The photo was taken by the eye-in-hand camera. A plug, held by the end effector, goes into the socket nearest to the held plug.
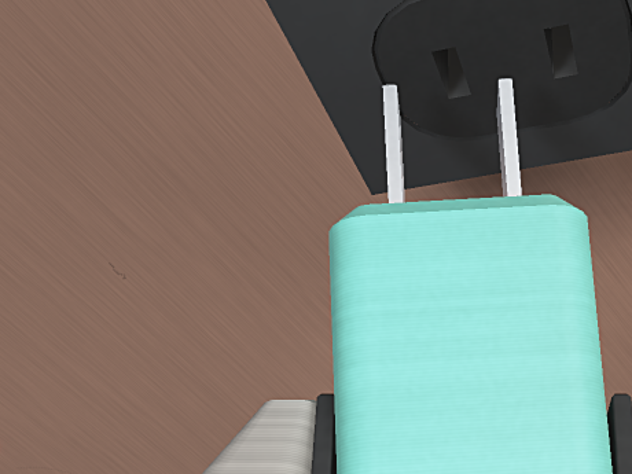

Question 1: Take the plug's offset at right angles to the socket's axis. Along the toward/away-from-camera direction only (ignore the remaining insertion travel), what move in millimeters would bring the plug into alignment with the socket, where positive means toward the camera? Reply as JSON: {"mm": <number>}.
{"mm": 1}
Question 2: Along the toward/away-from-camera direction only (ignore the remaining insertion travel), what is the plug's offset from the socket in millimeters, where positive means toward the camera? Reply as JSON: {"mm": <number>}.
{"mm": -1}
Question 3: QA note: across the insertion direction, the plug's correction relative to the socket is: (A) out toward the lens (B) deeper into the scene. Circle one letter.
A
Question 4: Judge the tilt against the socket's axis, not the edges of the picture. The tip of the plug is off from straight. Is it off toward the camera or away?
toward
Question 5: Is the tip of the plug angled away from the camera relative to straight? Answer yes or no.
no
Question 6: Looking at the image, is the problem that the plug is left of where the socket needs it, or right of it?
It's left of it.
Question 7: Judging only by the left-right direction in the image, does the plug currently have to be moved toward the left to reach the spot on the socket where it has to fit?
No
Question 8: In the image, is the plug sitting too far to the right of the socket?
No
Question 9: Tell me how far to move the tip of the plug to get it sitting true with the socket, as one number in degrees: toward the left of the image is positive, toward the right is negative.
-2°
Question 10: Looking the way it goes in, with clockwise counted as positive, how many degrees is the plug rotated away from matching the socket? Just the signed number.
+14
